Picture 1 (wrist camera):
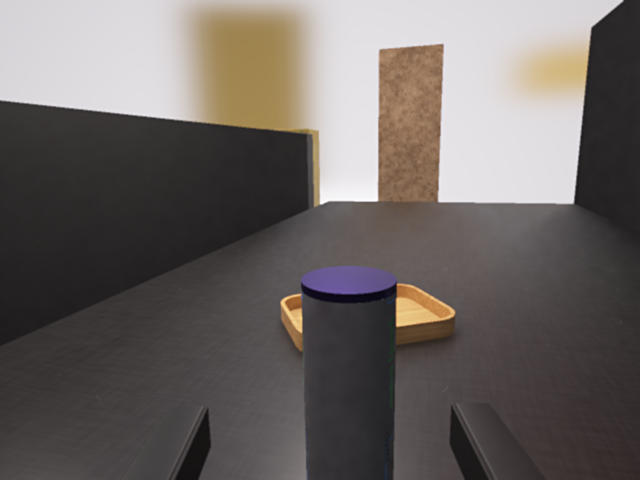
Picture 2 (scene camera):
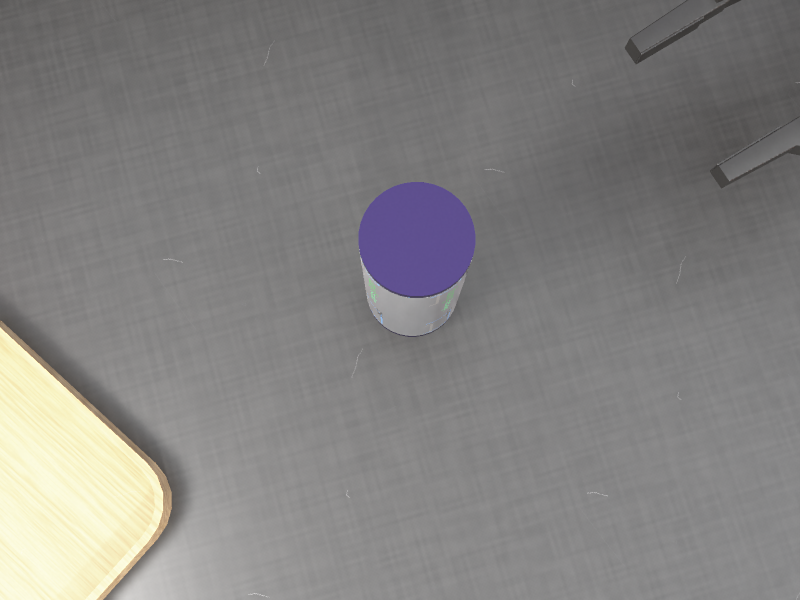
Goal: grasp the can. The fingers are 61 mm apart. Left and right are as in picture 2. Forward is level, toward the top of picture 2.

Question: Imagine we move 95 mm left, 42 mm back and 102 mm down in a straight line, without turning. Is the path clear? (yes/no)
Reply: yes
